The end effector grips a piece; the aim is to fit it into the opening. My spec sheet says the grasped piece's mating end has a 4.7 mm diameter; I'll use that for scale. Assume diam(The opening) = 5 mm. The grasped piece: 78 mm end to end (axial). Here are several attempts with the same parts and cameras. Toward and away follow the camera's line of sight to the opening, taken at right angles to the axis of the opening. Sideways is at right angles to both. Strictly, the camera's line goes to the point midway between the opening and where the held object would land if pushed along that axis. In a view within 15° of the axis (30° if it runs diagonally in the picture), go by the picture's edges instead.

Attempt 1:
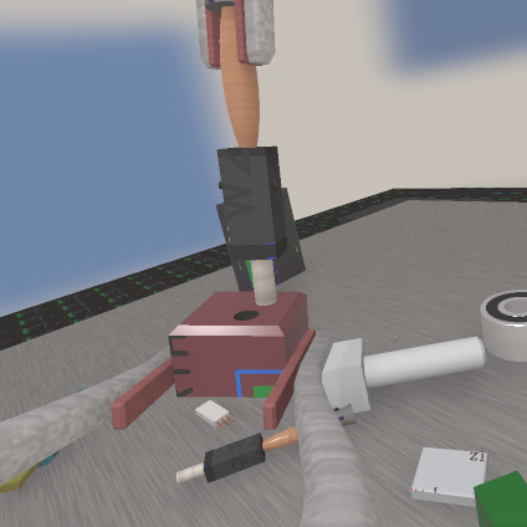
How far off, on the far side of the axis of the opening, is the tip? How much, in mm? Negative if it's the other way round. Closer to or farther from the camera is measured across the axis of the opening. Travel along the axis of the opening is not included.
+5
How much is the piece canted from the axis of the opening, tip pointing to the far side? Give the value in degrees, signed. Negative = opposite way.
-1
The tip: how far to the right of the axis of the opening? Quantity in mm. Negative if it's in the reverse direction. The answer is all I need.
+4
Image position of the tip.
(266,301)

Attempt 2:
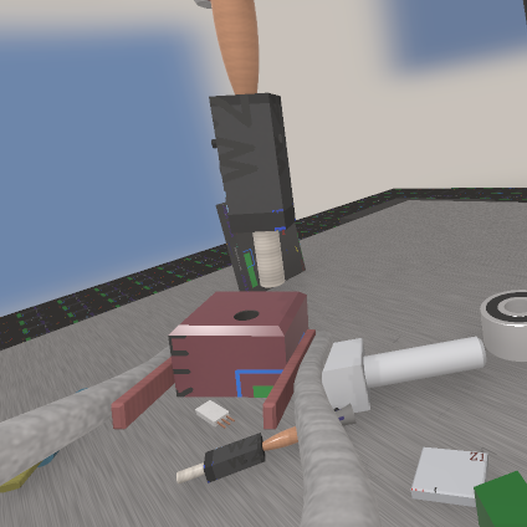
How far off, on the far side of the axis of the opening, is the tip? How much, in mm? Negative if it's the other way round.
-9
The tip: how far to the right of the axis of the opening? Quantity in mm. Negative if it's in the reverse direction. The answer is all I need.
+6
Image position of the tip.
(272,283)

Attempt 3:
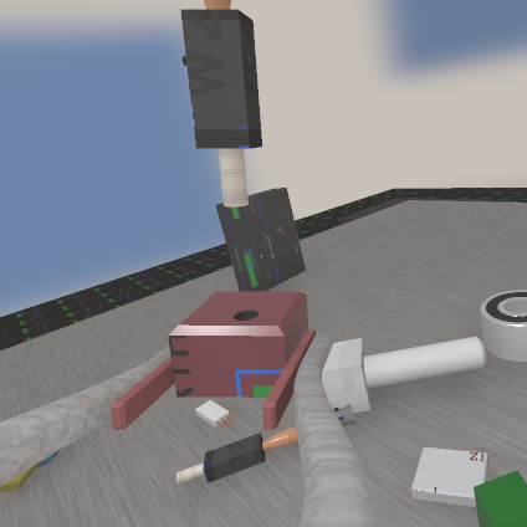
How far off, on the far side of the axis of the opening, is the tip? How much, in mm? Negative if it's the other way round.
0
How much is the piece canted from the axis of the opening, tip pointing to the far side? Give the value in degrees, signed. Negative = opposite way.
0
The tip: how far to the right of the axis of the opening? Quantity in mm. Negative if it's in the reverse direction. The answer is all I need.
0
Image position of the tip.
(236,205)

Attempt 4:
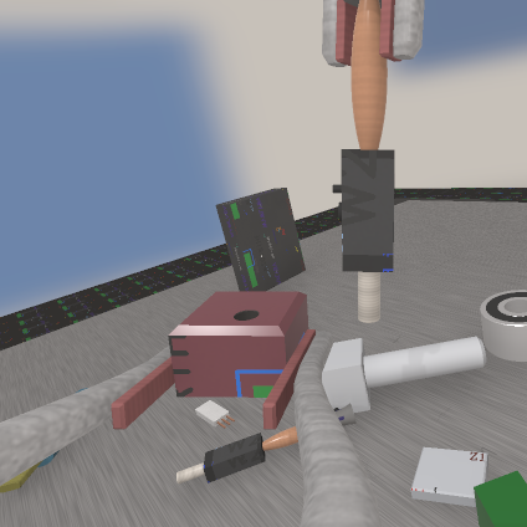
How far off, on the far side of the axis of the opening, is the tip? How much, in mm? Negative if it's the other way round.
-8
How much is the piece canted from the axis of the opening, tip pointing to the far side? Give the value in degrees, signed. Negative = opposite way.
-3
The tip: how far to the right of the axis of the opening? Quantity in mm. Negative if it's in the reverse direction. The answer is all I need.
+26
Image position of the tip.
(368,318)

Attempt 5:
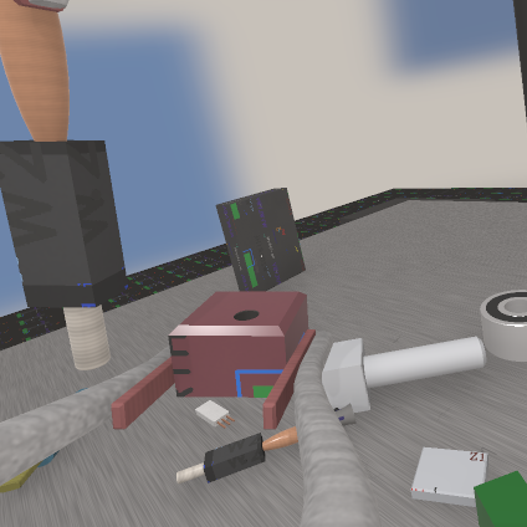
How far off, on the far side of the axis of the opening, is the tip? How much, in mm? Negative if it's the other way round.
-11
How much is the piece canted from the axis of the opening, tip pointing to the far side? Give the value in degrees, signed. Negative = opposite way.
0
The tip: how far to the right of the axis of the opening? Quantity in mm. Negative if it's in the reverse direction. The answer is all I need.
-26
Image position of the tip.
(93,362)

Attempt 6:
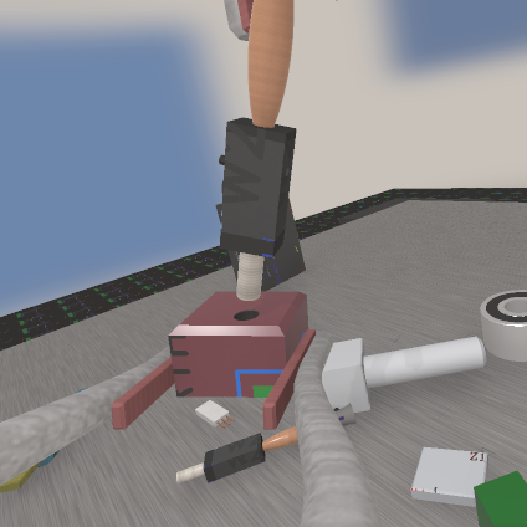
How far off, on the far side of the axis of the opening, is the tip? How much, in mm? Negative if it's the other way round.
-3
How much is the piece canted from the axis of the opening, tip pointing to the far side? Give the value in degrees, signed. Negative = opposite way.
+11
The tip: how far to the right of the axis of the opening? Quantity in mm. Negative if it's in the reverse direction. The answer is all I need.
+1
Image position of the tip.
(248,295)

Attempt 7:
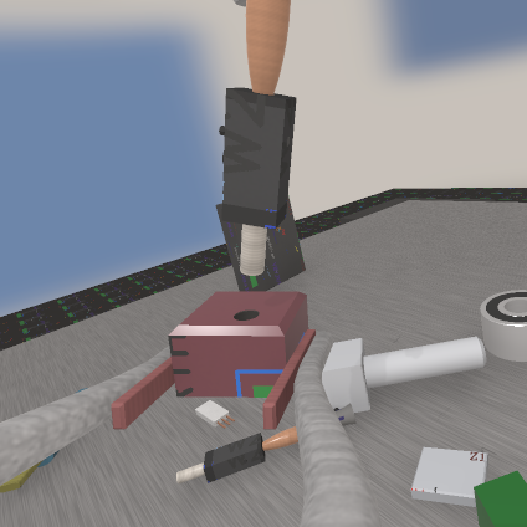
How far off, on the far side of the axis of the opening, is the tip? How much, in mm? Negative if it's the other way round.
-3
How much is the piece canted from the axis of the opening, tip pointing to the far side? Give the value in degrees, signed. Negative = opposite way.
+10
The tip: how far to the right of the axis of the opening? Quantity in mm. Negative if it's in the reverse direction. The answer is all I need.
+2
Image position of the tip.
(252,270)
